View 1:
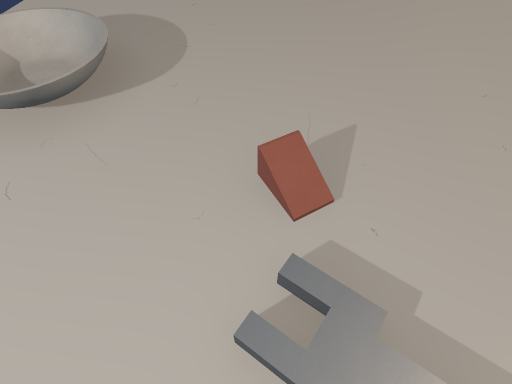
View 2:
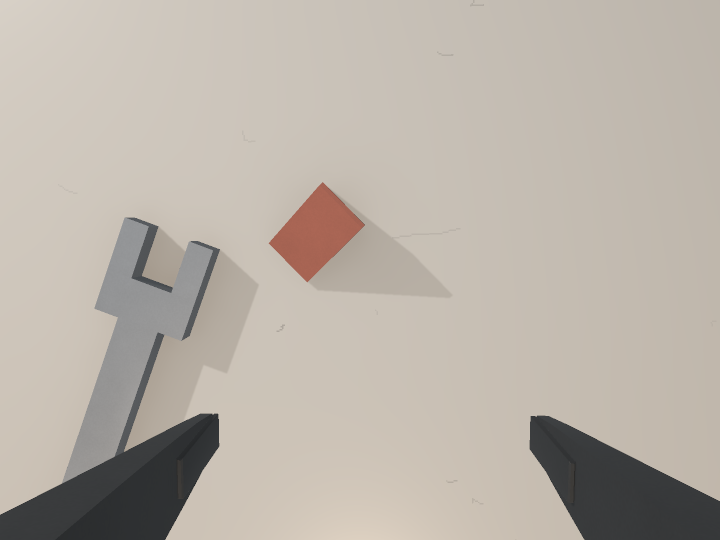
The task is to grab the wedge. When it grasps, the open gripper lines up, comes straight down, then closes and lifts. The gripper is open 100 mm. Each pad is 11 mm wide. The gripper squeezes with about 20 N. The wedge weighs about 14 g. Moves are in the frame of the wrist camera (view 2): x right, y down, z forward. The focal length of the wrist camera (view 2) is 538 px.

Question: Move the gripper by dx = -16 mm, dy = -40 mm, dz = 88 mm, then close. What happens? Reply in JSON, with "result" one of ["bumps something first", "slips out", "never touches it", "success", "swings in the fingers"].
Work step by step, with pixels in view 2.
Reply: Open fingertips: (234, 294) and (439, 295)
Their height above the table: 15 mm
Way in: clear.
Between the pads: nothing. They close 12 mm short of it.
Answer: {"result": "never touches it"}

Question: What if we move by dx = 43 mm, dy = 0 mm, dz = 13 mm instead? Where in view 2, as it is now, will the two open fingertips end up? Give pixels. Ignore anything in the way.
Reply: (352, 419) and (643, 421)

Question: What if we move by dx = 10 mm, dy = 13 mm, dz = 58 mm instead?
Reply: (278, 420) and (511, 422)

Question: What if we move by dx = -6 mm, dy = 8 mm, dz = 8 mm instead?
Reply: (207, 447) and (504, 450)

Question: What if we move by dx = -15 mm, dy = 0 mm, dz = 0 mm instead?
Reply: (173, 429) and (483, 432)
